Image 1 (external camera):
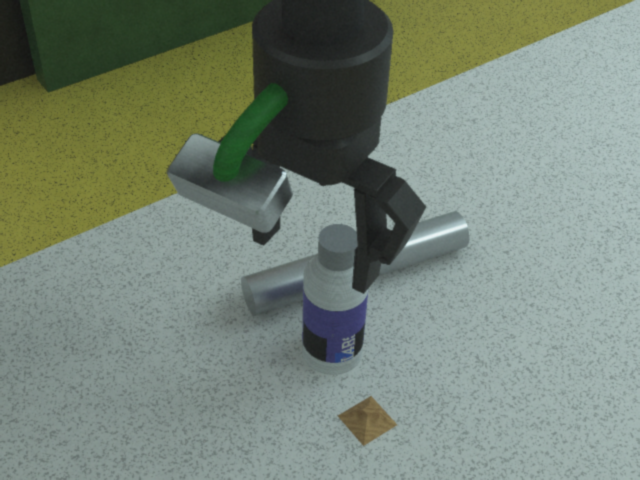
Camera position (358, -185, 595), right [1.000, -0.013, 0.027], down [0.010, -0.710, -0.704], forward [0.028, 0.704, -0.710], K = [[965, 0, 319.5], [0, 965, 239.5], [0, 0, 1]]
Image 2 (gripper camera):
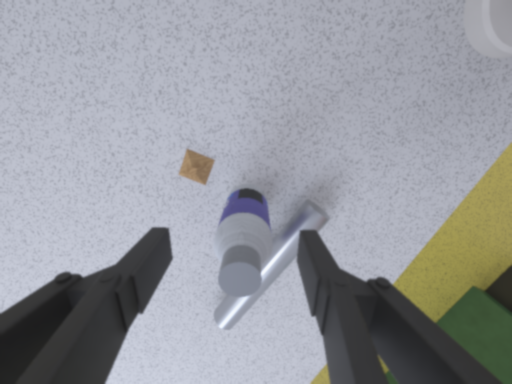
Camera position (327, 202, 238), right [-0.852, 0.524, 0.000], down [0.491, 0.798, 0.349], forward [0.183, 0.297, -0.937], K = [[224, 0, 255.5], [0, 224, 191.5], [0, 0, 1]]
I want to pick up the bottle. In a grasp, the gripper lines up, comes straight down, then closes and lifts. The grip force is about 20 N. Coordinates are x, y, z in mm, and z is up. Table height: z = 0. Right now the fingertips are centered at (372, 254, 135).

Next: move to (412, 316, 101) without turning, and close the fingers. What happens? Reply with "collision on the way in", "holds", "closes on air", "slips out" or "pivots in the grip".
closes on air

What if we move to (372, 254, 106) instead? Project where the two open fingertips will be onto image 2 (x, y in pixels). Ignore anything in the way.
(187, 218) and (290, 220)

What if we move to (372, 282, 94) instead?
(214, 239) and (305, 241)
